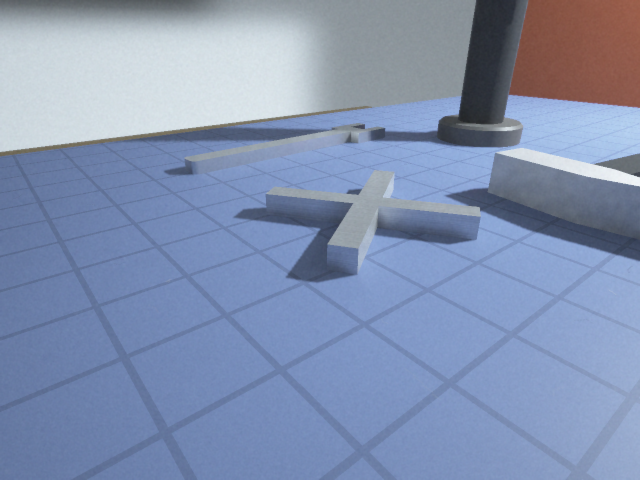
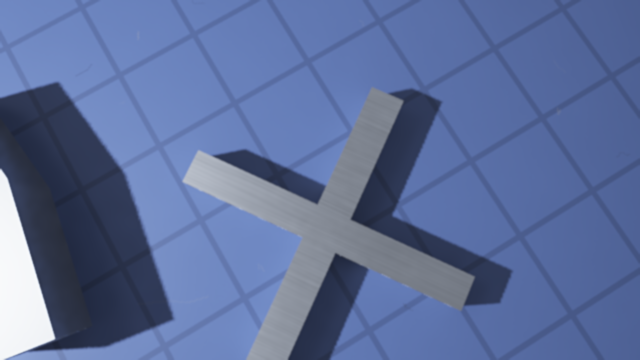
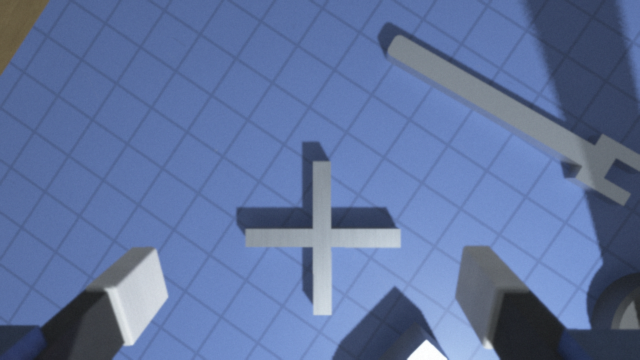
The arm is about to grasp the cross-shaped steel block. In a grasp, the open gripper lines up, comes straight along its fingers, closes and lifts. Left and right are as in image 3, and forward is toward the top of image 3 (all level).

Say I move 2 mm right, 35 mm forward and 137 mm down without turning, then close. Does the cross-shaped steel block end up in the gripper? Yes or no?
No
